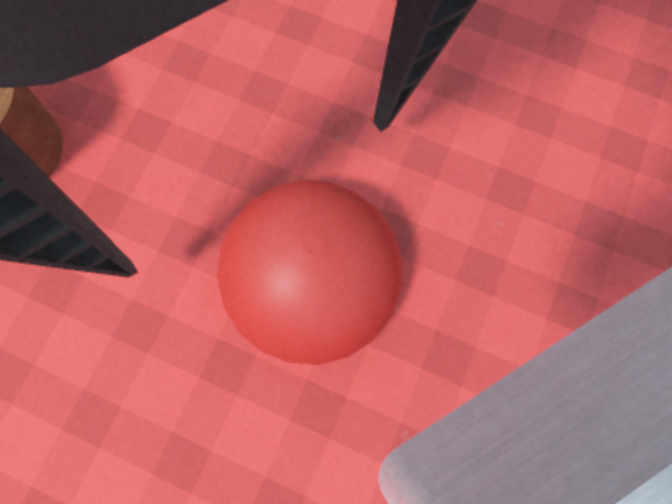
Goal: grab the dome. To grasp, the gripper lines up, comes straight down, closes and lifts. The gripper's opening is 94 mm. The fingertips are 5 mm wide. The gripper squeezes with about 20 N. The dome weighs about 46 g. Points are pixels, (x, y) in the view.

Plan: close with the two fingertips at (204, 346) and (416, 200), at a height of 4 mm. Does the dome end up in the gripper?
Yes
